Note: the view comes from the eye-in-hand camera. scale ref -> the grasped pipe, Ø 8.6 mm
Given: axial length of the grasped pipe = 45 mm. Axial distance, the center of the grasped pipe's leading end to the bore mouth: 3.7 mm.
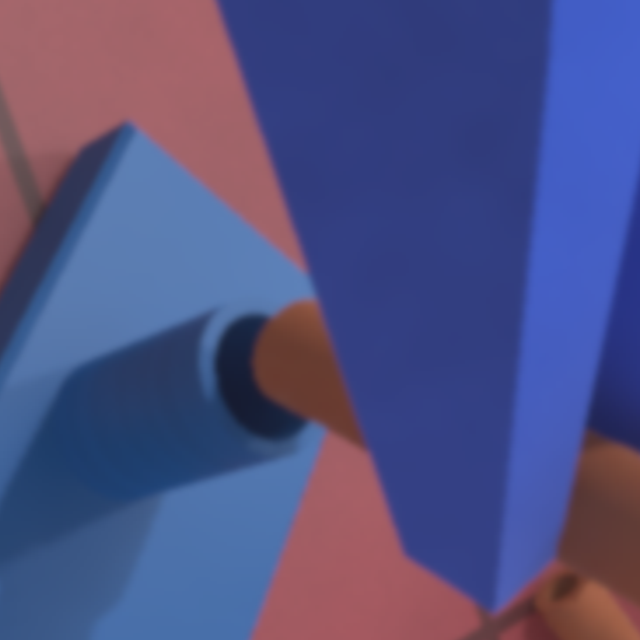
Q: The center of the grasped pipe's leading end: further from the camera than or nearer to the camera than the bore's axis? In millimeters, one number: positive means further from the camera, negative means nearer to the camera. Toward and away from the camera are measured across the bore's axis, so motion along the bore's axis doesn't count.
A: 1
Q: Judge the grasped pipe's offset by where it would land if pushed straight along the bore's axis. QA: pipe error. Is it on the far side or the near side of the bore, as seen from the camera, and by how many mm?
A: Far side, 1 mm
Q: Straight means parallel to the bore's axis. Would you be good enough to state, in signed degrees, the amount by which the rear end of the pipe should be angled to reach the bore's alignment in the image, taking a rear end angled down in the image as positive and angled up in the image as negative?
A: -29°
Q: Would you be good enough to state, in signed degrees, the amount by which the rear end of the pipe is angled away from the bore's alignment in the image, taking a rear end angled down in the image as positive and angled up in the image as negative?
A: +29°
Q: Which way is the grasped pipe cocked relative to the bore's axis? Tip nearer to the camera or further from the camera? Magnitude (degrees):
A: Further, 13°
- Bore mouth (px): [267, 377]
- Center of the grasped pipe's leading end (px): [300, 351]
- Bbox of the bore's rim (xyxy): [213, 313, 317, 441]
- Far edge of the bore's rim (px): [312, 361]
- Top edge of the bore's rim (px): [243, 314]
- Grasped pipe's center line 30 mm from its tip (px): [572, 494]
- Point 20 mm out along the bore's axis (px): [449, 313]
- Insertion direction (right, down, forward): [-0.77, 0.18, 0.61]
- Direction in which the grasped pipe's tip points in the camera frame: [-0.70, -0.37, 0.61]
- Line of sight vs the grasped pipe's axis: 41°
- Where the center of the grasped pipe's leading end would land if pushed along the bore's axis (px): [270, 362]
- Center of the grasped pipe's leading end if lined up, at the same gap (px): [297, 366]
